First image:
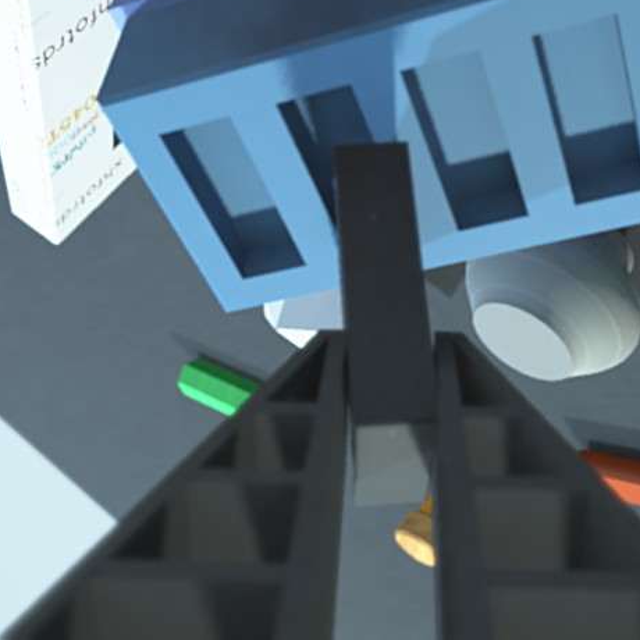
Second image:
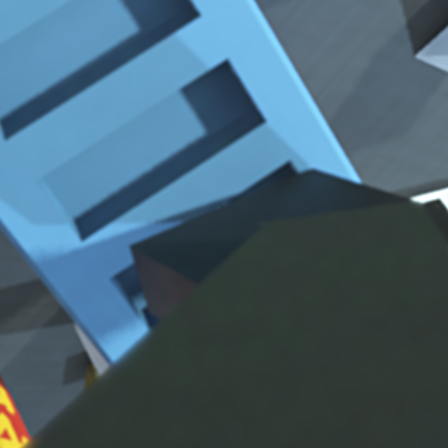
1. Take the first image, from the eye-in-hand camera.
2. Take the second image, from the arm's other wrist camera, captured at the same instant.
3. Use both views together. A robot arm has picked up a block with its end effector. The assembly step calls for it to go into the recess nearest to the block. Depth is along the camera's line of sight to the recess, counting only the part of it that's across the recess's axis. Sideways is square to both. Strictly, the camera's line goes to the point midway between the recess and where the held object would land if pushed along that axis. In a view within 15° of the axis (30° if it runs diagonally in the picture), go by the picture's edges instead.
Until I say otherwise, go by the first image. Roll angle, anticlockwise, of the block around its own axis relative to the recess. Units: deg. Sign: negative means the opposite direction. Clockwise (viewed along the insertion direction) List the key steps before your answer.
Across its leading end, its midline runs from [335, 205] to [404, 201]
Matched to the recess, that would run from [337, 211] to [402, 195]
So it's rolled about 18° clockwise
=> -18
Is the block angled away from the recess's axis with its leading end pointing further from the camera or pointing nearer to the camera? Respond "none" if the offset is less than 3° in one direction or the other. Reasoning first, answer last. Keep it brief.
If it were straight, the block would be seen about 41° from end-on
It's seen about 56° from end-on
Its rear end leans 56 - 41 = 15° further from the camera, so its leading end points nearer to the camera
=> Nearer
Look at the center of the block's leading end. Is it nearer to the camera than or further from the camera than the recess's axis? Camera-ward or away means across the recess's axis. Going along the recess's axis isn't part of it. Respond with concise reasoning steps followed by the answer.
The first image: leading end at [370, 203], recess at [349, 176]
The second image: leading end at [232, 237], recess at [220, 247]
Let g be the gap along the axis, d the offset away from the first image's camera, and s the offset to the right in the first image
s ≈ 3.1 mm
In the first image it looks 3.5 mm out along the axis: 0.63 g + 0.78 d - 0.01 s = 3.5
In the second image it looks 2.0 mm across the axis (right is positive): 0.96 d + 0.29 s = 2.0
Solving: g = 4.2 mm, d = 1.1 mm
=> Further
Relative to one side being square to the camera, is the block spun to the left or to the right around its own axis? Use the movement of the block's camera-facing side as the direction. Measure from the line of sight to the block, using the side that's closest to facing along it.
Right
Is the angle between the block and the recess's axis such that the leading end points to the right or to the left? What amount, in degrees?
Left, 7°
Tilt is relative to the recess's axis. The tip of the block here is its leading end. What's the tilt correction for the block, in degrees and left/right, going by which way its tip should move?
7° right
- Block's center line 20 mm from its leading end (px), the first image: [381, 333]
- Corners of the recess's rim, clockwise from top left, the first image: [275, 103], [350, 83], [415, 241], [347, 256]
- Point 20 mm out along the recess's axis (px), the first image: [342, 277]
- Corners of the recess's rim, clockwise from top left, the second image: [109, 278], [290, 159], [326, 217], [150, 334]
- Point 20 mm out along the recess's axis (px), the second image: [258, 314]
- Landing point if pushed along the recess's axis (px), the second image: [224, 224]
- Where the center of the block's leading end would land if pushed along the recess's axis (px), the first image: [370, 184]
